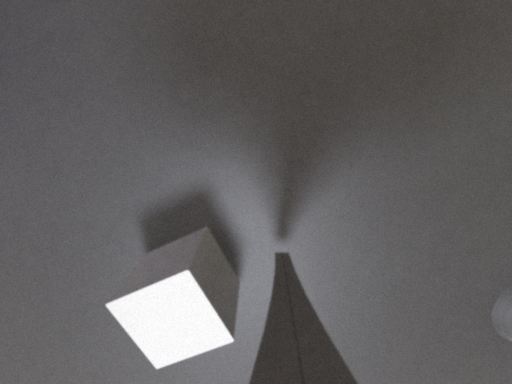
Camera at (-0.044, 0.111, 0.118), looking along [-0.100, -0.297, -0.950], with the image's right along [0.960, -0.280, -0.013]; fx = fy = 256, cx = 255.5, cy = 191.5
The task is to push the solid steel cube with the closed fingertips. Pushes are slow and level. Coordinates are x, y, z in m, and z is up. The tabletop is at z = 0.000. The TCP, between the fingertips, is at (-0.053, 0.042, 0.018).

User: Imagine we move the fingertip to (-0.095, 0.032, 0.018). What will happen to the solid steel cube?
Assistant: It slides, and turns clockwise by about 30° (seen from above).

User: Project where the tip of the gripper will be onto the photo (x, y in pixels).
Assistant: (202, 304)

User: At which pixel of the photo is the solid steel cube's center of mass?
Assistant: (184, 291)
